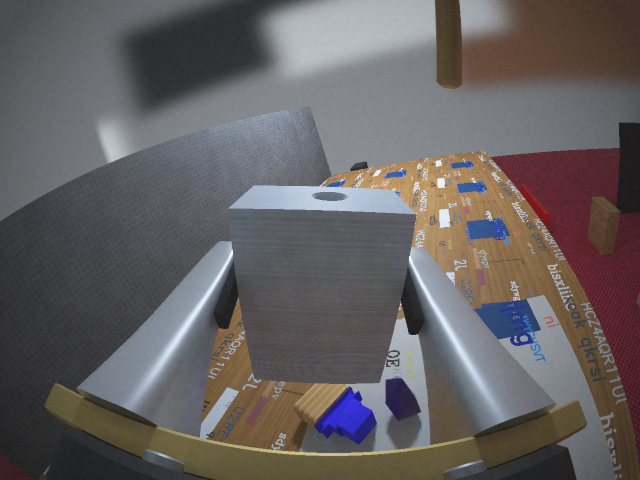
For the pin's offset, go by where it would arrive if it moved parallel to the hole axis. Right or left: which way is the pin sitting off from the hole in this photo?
right

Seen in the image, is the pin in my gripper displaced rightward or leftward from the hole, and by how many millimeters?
Rightward, 26.6 mm

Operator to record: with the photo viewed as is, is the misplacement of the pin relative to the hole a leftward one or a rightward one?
Rightward
